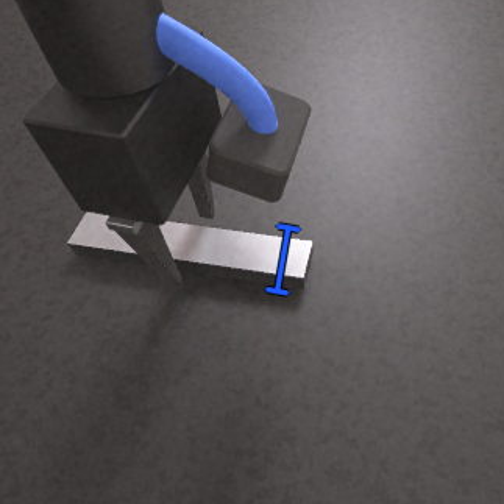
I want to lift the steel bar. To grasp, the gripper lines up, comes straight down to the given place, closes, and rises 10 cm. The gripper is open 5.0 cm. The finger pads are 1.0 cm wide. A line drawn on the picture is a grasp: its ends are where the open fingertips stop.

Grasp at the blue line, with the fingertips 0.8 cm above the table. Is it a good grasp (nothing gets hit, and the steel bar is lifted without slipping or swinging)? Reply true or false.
false
